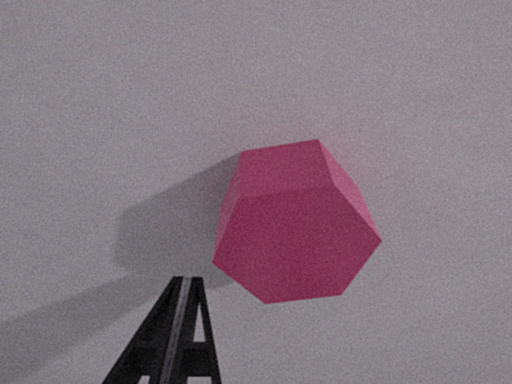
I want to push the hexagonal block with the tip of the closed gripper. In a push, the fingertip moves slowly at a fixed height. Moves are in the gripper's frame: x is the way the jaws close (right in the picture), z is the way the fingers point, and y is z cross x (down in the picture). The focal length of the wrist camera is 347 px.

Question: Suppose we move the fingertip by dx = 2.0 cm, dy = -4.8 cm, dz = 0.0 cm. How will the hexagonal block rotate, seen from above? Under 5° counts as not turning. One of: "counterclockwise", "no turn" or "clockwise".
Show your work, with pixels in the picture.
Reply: The push goes from [189, 286] to [247, 175].
In the picture, it goes mostly up.
The center of mass is at [291, 222].
The push's line passes left of the center of mass.
Pushing up, left of the center of mass, turns it clockwise.
Answer: clockwise

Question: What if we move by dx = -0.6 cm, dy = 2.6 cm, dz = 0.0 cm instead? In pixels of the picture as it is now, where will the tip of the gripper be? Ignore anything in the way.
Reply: [180, 329]

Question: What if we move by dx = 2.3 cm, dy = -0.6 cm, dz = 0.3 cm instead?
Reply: [253, 270]
